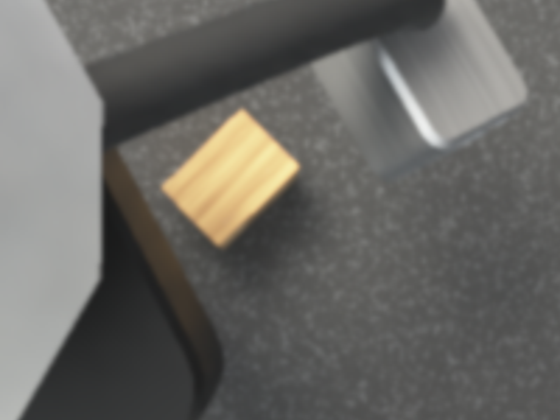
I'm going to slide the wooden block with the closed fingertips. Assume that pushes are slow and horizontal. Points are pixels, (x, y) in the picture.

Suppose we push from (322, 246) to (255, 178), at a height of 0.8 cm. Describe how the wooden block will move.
It slides, and turns counterclockwise by about 35° (seen from above).
